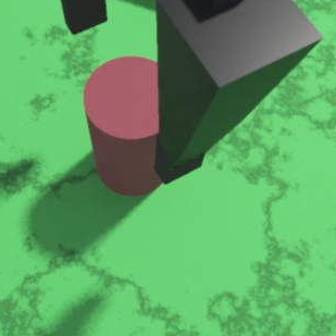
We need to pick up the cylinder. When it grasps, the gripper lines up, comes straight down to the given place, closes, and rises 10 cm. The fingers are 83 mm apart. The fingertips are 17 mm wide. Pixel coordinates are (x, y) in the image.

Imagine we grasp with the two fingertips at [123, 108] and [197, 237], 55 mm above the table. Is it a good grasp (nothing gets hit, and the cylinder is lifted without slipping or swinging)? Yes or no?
No
